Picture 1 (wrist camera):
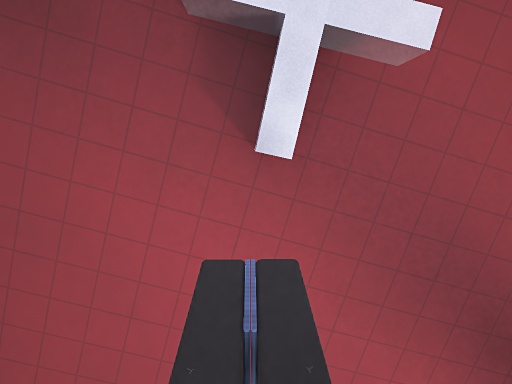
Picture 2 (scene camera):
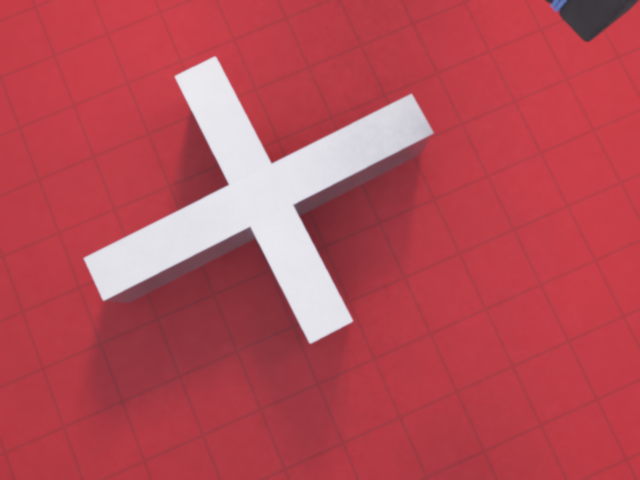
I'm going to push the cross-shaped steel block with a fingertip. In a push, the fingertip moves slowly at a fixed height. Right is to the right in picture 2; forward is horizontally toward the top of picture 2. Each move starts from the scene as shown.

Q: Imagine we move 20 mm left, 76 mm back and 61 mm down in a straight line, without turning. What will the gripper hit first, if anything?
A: Nothing

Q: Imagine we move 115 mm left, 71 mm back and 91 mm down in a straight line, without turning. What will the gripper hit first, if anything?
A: The cross-shaped steel block

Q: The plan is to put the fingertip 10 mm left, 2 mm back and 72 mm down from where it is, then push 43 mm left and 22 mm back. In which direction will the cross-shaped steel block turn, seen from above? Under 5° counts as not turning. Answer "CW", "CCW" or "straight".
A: straight

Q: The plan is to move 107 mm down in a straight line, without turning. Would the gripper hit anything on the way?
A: Yes.

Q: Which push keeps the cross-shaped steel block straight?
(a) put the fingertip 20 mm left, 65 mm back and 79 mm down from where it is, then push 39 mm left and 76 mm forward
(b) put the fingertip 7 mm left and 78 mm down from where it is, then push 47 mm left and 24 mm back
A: (b)

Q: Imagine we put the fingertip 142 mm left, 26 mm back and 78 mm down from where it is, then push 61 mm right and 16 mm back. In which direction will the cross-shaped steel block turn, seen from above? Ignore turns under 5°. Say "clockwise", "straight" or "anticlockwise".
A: clockwise

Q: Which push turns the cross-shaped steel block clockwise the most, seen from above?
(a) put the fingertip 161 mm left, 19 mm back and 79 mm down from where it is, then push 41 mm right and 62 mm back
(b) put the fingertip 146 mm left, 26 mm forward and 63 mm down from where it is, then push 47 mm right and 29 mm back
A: (b)

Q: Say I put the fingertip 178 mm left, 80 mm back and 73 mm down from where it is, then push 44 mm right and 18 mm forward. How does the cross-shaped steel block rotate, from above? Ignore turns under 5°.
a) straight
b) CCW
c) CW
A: a

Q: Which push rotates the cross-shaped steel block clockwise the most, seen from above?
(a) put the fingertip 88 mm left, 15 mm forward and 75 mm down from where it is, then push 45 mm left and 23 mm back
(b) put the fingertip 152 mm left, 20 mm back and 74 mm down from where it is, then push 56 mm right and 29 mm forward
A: (b)
